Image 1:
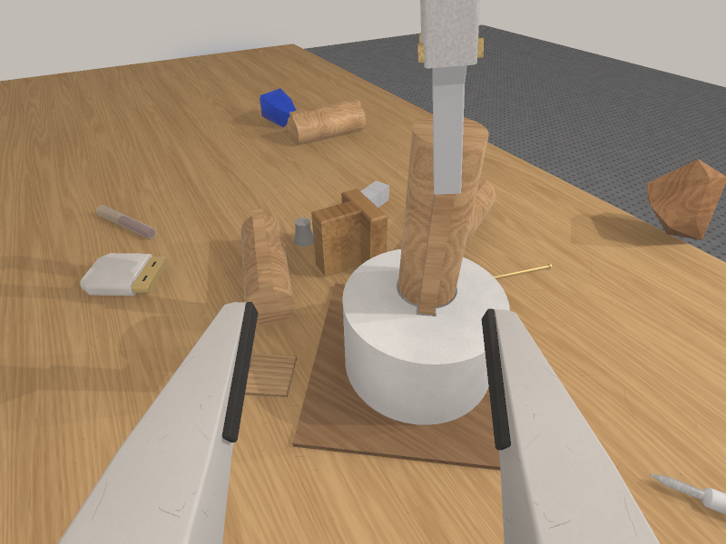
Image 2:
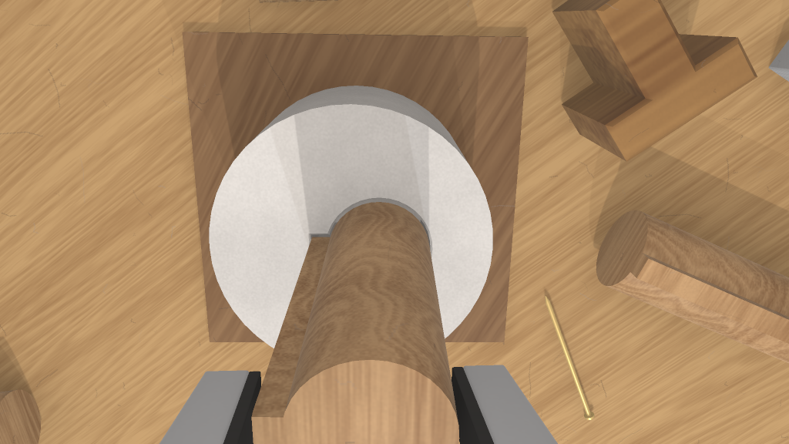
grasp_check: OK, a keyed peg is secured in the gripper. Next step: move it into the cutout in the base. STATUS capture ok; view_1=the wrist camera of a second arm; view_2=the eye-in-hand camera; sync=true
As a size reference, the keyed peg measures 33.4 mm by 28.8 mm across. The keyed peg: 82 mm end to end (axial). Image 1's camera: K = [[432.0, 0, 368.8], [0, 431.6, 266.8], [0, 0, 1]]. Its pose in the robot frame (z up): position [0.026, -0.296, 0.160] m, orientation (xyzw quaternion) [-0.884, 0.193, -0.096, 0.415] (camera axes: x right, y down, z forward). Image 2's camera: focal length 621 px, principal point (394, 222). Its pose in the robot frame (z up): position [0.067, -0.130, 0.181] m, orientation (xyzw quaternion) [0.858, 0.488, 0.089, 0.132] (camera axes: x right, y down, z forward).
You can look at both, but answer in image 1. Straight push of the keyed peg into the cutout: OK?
Yes. It's lined up and straight, so push it straight in.
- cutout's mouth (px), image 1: (426, 287)
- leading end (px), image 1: (426, 286)
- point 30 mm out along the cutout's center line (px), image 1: (432, 238)
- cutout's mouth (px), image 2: (379, 249)
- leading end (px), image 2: (379, 250)
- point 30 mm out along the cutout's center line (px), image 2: (379, 293)
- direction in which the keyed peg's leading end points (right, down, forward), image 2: [-0.01, -0.33, 0.94]
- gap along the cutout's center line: 0.6 mm
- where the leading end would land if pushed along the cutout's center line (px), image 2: (379, 249)
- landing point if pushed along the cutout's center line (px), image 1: (426, 287)
